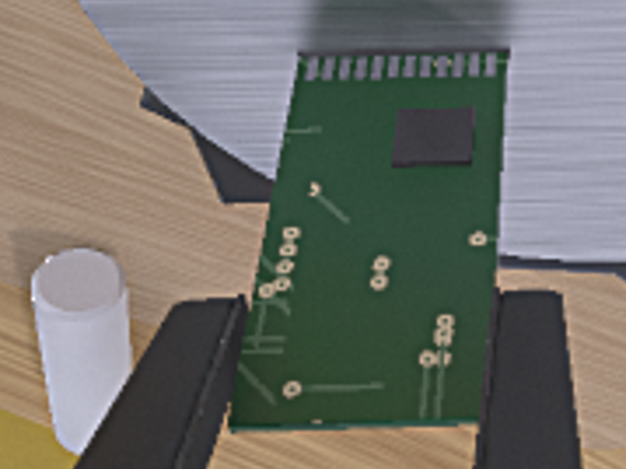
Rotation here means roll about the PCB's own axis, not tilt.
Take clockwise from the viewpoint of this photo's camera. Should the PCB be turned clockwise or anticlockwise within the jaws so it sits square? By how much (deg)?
0°
